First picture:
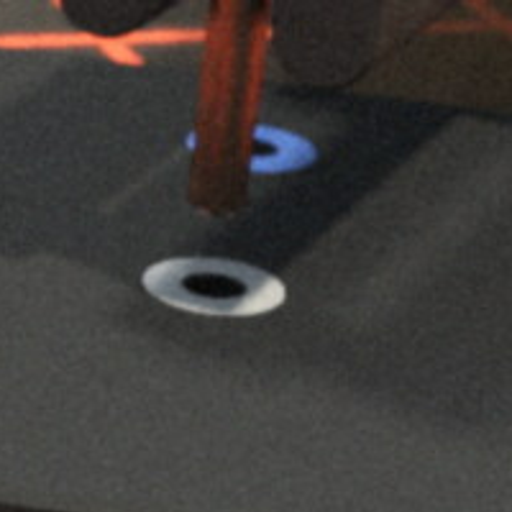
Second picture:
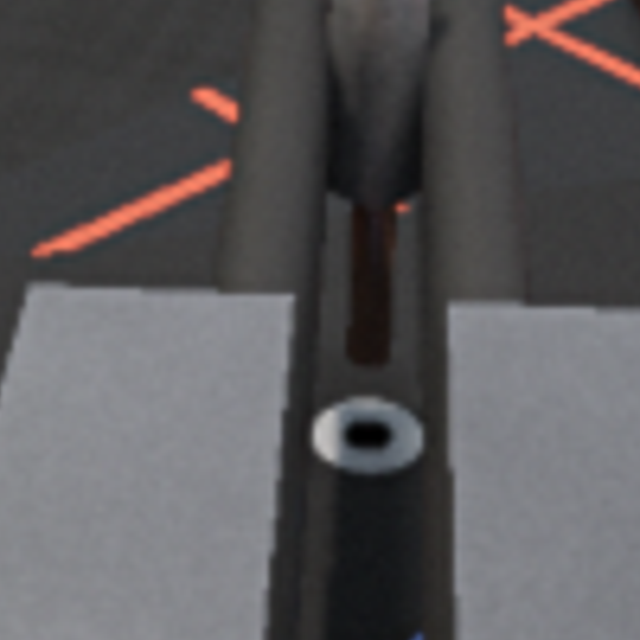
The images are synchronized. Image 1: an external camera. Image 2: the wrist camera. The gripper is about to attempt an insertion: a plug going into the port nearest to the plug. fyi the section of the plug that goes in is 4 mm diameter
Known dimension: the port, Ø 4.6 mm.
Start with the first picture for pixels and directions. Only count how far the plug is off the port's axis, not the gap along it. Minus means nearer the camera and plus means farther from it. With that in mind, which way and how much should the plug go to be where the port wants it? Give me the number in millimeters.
+1.8 mm
